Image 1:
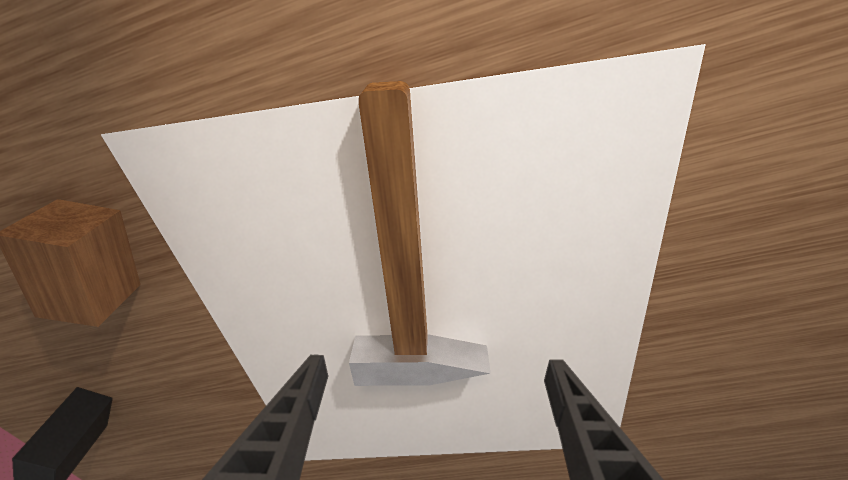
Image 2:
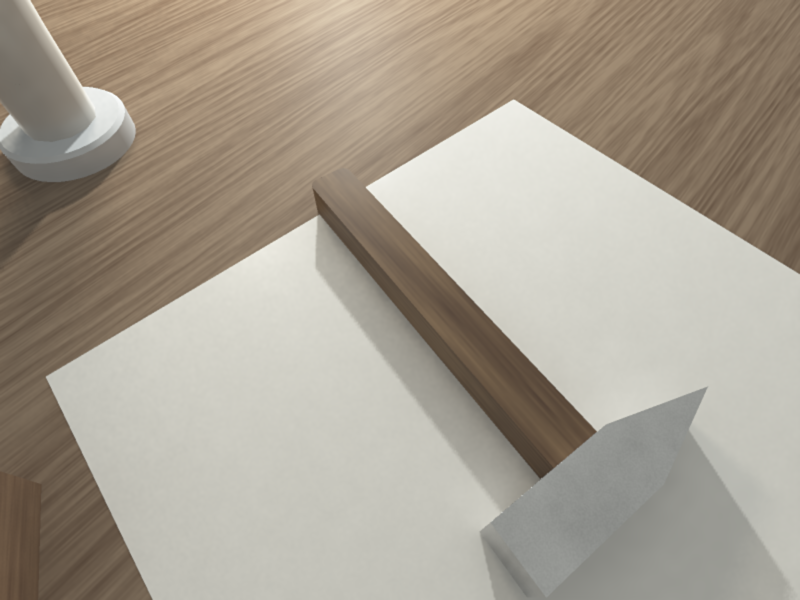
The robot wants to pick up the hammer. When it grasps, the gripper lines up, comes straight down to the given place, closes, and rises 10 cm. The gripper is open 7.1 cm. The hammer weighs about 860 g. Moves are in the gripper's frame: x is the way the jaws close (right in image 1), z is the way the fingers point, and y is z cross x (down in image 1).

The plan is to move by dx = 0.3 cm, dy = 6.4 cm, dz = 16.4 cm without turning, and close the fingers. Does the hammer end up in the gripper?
No.

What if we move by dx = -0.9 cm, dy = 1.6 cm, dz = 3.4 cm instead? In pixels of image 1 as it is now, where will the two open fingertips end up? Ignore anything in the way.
(330, 324) and (499, 327)

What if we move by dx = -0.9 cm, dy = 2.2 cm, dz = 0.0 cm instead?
(310, 404) and (510, 409)

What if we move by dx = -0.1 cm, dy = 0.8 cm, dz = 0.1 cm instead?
(327, 378) and (538, 383)

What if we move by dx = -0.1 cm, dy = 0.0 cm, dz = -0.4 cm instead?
(319, 375) and (545, 380)

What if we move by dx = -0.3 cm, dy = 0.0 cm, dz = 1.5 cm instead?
(329, 330) and (528, 334)

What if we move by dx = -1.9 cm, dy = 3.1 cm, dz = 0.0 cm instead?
(288, 419) and (480, 424)

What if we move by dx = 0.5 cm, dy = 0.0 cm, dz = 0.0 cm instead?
(341, 365) and (561, 370)

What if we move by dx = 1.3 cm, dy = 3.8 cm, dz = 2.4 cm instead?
(382, 378) and (548, 382)
